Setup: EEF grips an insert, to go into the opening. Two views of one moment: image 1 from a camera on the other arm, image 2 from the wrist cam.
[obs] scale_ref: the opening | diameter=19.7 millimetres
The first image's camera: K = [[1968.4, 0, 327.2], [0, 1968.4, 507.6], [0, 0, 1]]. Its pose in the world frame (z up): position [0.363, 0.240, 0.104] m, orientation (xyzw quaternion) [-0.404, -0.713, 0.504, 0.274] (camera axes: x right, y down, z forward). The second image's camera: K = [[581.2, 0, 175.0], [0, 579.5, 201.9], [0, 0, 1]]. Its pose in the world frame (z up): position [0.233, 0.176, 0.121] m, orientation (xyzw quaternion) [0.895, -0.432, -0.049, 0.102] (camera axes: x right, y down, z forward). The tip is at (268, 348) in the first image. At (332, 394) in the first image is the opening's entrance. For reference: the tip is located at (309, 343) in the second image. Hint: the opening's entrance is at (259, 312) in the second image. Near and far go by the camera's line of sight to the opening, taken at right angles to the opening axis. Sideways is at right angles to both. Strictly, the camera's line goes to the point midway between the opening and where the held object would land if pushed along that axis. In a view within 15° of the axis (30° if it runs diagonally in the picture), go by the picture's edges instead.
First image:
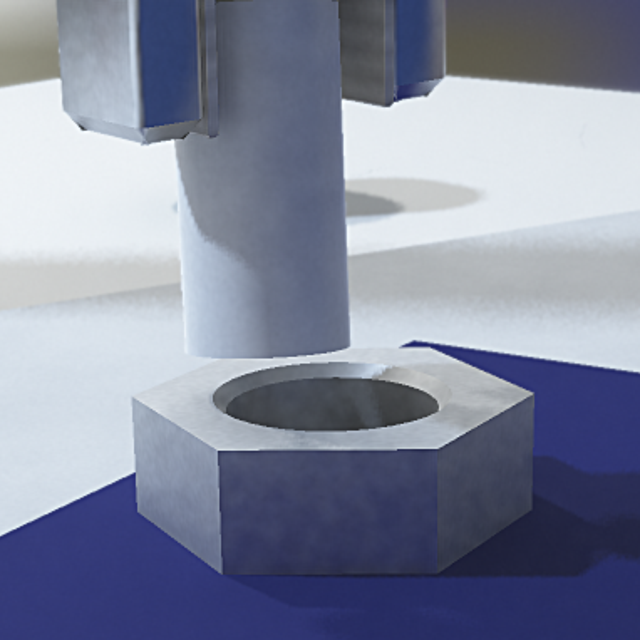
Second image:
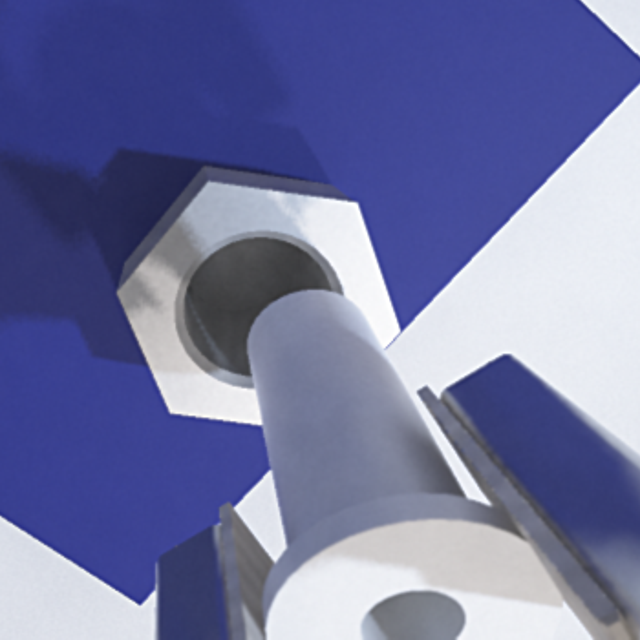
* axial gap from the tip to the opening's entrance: 4.1 mm
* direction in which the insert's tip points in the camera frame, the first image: [0.04, 0.98, 0.20]
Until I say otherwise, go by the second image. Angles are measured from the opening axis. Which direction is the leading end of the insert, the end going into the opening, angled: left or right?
right
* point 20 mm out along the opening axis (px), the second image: (289, 398)
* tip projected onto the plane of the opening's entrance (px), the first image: (269, 390)
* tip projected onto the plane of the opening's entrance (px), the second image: (302, 329)
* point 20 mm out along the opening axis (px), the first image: (328, 178)
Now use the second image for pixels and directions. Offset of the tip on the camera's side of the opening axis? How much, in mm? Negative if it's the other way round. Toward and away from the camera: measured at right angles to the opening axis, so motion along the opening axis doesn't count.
-4.3
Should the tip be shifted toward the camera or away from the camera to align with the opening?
toward
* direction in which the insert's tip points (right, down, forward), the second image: [-0.01, -0.37, 0.93]
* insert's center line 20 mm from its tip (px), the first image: (258, 127)
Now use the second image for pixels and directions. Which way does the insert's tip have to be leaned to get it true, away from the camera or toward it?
Away
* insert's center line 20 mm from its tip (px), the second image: (357, 474)
